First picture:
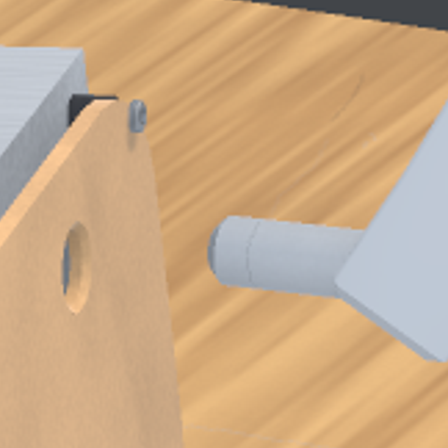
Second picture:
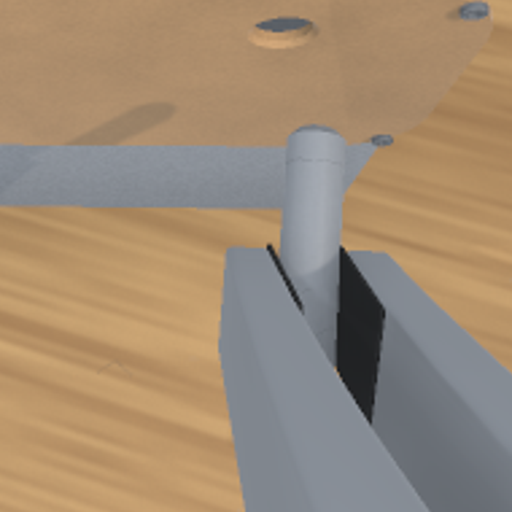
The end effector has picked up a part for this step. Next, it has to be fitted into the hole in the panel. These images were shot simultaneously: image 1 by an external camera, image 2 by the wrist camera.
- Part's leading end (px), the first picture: (216, 249)
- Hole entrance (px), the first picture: (77, 267)
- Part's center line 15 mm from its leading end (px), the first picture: (333, 262)
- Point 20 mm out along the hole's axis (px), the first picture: (237, 273)
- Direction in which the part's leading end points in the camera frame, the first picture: [-0.92, -0.14, 0.36]
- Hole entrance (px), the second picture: (283, 33)
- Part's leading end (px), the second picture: (316, 130)
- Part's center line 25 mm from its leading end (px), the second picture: (306, 300)
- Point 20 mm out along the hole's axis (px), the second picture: (290, 156)
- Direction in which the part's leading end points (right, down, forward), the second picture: [0.15, -0.93, 0.33]
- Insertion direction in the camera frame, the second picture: [0.03, -0.93, 0.36]
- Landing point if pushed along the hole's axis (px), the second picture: (309, 29)
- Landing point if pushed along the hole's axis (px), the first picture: (85, 244)
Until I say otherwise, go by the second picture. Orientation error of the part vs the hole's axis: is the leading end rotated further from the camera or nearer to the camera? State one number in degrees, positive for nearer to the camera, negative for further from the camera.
0.1
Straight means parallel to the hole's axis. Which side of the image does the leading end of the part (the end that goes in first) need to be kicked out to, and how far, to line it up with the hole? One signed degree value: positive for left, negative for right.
6.8°
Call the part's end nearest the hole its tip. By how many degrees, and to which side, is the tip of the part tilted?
6.8° to the right
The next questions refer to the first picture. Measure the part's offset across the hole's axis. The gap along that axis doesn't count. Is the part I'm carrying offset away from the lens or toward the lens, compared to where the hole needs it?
It's offset away from the lens.
